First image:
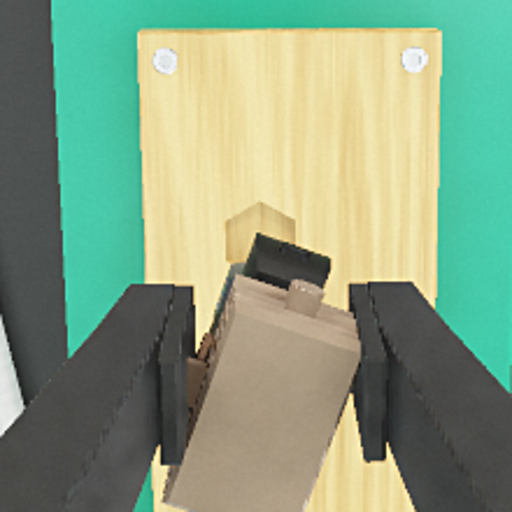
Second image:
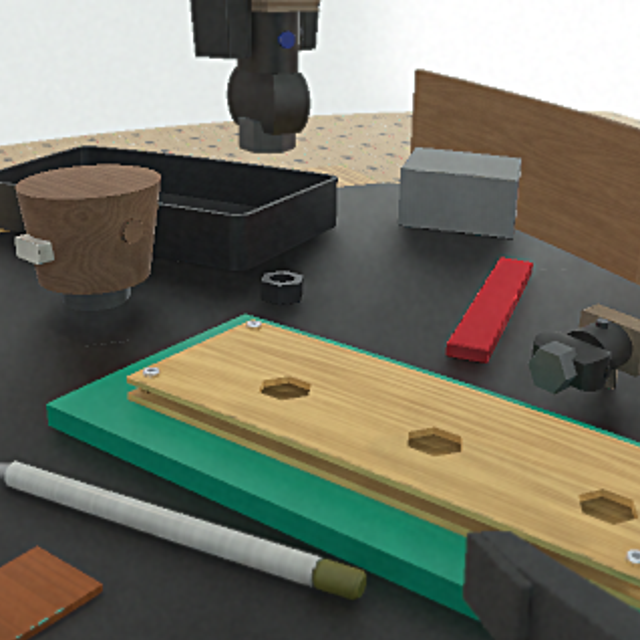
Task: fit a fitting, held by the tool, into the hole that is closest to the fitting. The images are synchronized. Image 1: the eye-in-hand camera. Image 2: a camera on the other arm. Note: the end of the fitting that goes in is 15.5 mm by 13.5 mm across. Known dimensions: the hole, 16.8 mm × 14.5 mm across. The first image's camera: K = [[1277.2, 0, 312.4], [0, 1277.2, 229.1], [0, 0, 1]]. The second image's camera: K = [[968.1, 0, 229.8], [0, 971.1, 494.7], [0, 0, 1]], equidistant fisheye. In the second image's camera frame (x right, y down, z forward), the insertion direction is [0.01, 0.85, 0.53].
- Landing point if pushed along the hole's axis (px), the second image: (266, 379)
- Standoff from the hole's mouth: 0.070 m
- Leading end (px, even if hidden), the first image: (264, 300)
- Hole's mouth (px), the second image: (285, 387)
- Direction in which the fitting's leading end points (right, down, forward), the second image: [0.01, 0.85, 0.53]
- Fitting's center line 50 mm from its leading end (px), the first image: (263, 427)
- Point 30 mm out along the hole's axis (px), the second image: (286, 291)

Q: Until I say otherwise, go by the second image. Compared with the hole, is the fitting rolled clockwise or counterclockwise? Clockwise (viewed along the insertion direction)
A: Clockwise

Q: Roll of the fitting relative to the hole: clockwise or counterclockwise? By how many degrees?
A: Clockwise, 20.0 degrees
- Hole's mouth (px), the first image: (260, 240)

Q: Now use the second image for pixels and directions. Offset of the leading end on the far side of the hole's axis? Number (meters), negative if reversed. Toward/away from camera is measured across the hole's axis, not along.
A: 0.006

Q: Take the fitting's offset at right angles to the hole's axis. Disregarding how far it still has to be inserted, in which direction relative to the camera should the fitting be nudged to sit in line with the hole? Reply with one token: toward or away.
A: toward
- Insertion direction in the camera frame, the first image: [-0.03, -0.23, 0.97]
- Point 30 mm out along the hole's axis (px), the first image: (259, 280)
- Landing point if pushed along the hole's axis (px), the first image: (265, 202)

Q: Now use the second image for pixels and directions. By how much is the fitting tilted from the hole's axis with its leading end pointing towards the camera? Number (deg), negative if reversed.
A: 0.0
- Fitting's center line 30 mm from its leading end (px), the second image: (267, 40)
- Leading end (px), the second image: (267, 148)
